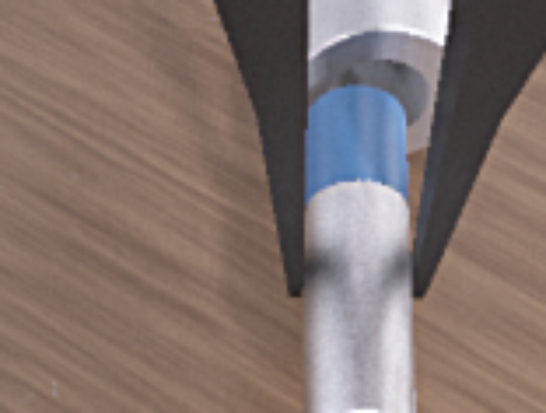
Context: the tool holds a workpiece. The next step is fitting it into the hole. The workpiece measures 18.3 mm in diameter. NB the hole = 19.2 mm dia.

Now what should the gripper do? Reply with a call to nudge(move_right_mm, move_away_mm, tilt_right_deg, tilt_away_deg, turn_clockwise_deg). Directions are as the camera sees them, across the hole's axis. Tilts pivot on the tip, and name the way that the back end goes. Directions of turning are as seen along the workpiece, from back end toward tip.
nudge(4.4, 0.8, 2, 0, 0)
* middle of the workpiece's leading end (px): (355,121)
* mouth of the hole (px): (377,100)
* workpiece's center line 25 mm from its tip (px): (356,233)
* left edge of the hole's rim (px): (326,105)
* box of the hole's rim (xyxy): [326, 60, 429, 136]
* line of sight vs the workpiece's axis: 47 degrees
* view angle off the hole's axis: 46 degrees
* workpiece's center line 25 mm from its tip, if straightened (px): (362,233)
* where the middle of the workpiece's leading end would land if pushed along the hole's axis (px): (353,99)
